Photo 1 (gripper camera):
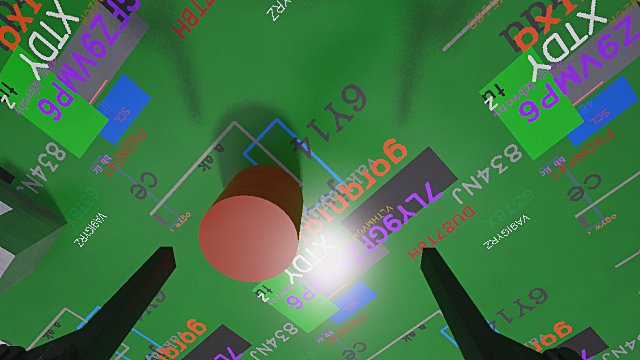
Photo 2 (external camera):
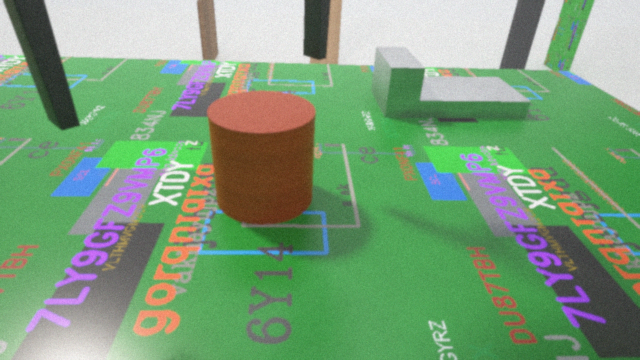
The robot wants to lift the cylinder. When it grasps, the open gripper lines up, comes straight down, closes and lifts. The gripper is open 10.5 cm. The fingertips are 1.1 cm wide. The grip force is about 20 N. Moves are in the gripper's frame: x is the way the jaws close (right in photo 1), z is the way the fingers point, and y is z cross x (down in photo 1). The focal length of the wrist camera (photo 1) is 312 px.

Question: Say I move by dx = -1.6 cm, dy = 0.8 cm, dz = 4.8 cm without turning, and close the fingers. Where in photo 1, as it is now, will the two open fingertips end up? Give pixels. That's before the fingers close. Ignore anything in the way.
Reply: (185, 220) and (367, 221)

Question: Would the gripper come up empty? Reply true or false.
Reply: false

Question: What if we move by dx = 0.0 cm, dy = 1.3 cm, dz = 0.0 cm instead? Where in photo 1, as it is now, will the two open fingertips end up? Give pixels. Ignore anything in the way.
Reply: (179, 283) and (417, 284)

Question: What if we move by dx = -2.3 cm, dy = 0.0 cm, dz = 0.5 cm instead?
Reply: (127, 250) and (365, 251)

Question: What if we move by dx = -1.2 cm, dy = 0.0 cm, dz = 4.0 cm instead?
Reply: (184, 214) and (377, 215)
